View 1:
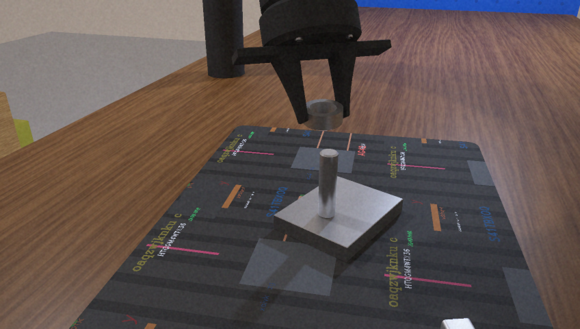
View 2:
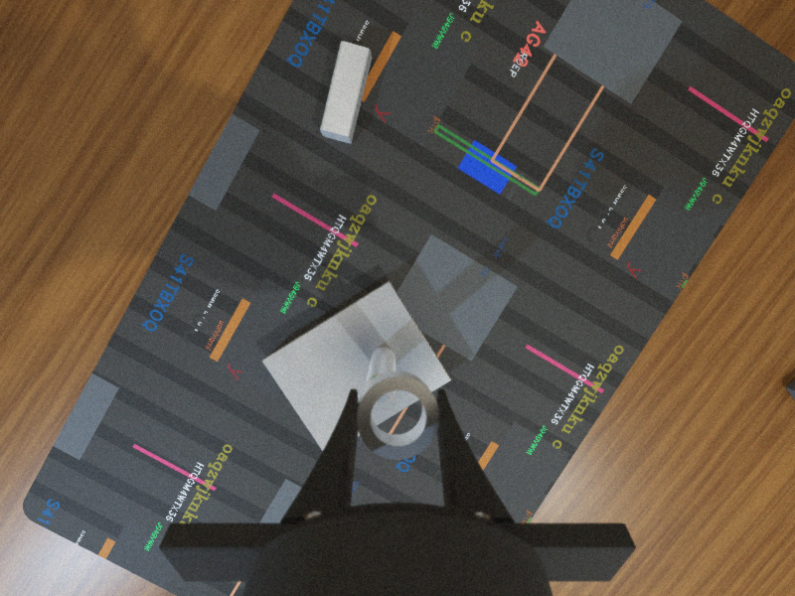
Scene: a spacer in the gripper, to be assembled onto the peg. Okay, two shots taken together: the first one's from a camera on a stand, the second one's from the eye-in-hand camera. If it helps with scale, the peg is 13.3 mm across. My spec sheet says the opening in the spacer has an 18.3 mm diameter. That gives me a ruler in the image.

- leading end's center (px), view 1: [322, 121]
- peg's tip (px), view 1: [329, 151]
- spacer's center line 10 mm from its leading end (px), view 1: [322, 107]
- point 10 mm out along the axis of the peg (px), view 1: [329, 138]
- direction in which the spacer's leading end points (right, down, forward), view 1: [0.02, 0.85, 0.53]
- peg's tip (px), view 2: [380, 389]
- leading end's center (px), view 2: [396, 409]
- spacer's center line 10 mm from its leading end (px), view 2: [398, 417]
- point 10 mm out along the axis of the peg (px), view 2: [379, 398]
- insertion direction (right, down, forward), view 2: [-0.02, -0.09, 1.00]
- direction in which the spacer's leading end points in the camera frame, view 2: [-0.07, 0.00, 1.00]
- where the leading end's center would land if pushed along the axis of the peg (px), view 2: [395, 386]
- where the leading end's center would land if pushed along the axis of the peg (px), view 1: [321, 153]
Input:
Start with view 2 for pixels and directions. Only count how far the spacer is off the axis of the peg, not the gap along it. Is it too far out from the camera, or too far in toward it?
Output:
Too far in toward the camera, 1.4 mm.
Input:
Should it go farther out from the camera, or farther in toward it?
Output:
Farther out from the camera, 1.4 mm.
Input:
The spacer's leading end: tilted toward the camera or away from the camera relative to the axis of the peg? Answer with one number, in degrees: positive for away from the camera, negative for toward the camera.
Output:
5.3
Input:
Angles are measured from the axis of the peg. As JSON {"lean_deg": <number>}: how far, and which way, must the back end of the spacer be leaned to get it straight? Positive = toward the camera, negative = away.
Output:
{"lean_deg": -5.3}
